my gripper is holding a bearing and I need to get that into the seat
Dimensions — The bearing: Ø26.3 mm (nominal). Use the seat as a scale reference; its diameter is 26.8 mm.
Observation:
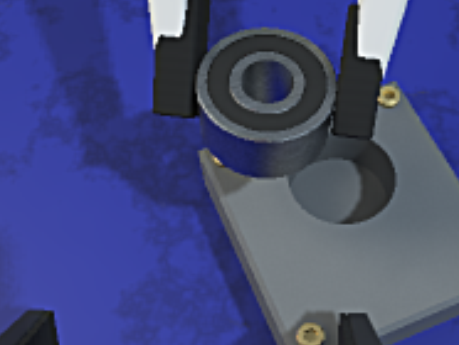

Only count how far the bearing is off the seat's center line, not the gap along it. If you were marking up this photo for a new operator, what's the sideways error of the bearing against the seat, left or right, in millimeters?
Left, 18.1 mm
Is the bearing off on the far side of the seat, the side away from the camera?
No
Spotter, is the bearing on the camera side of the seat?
Yes
